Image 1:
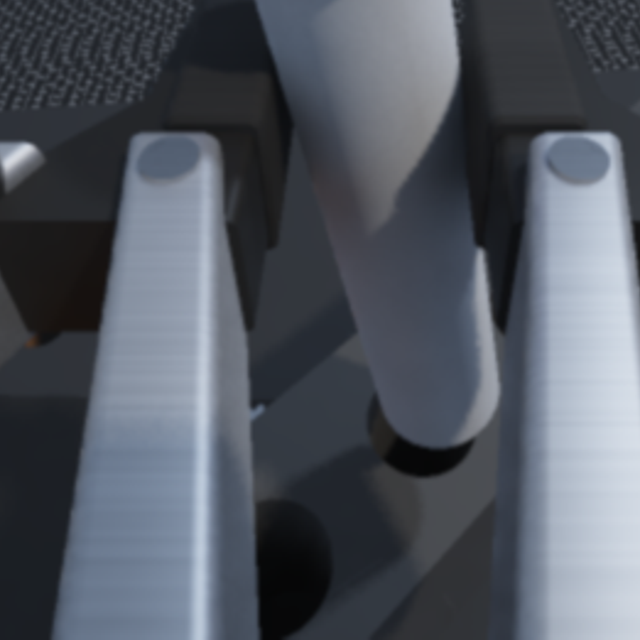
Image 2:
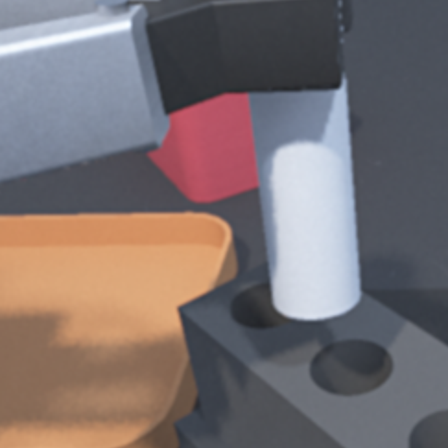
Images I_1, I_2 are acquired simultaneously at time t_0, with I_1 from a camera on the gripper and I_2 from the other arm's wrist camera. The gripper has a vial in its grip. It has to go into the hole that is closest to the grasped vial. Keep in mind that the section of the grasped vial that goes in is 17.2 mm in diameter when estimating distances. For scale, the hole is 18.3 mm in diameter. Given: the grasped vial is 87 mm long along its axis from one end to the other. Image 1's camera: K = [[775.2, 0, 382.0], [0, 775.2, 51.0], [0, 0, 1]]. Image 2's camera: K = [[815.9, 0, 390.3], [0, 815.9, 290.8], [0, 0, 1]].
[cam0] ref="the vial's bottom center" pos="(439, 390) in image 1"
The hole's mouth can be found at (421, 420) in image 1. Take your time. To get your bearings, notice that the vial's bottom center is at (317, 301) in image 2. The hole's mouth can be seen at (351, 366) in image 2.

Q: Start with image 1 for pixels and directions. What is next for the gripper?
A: Tilt the vial's tail end 9° to the right, pivoting on its bottom. Shift the vial 2.4 mm to the left and 5.1 mm away from the viewer. Then guide it straight in.
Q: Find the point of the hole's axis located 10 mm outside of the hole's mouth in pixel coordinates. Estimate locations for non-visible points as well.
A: (423, 388)
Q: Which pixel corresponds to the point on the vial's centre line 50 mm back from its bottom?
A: (387, 146)
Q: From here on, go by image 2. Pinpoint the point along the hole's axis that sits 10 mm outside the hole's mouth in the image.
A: (348, 330)
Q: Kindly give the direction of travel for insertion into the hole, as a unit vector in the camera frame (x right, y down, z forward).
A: [0.04, 0.80, 0.60]
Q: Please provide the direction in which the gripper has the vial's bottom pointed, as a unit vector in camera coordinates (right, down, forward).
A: [0.04, 0.88, 0.47]
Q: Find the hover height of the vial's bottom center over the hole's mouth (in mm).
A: 19.2 mm
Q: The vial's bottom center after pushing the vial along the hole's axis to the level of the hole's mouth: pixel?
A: (325, 372)
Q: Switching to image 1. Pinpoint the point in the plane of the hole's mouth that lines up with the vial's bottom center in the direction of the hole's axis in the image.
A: (434, 453)
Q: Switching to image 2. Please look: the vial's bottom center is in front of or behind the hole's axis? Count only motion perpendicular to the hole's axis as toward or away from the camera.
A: In front
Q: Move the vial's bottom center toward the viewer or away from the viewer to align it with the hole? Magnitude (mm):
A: Away, 1.1 mm
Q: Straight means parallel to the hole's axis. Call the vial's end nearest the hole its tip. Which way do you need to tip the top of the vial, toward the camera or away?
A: toward
